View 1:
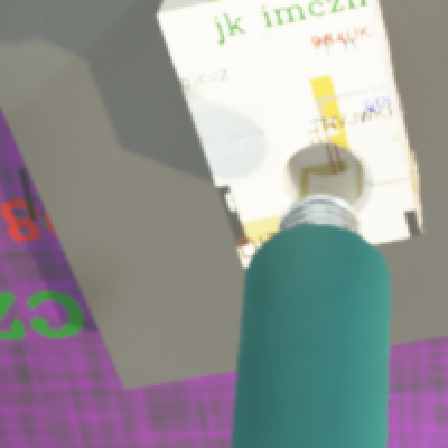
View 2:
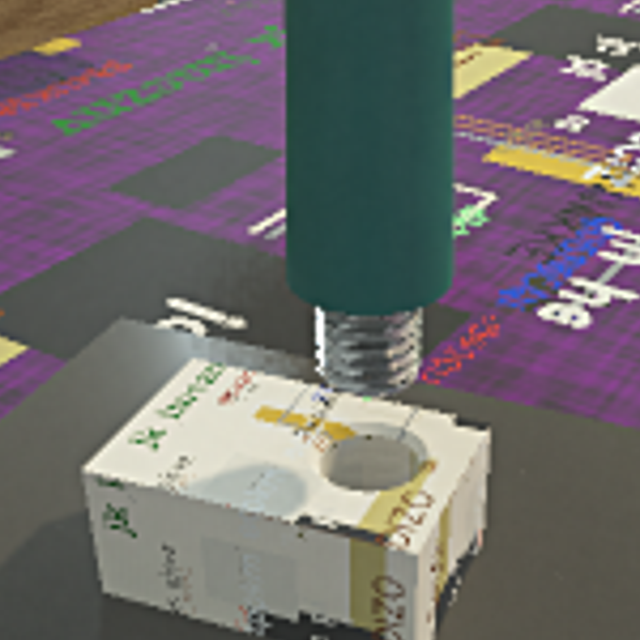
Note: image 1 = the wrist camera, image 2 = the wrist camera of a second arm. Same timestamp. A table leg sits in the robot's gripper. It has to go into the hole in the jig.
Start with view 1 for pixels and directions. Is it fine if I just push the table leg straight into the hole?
Yes. It's lined up and straight, so guide it straight in.
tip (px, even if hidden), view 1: [320, 229]
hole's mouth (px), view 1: [323, 183]
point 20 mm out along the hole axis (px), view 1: [320, 241]
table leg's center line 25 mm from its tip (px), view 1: [315, 313]
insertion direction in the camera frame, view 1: [0.06, -0.52, 0.85]
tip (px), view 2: [369, 372]
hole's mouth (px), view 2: [369, 455]
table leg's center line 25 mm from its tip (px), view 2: [369, 224]
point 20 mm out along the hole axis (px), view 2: [369, 350]
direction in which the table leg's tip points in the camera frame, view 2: [-0.03, 0.81, 0.59]
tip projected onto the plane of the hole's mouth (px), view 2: [369, 455]
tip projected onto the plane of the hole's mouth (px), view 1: [323, 183]

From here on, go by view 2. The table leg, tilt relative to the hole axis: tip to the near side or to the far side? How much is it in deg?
0 degrees
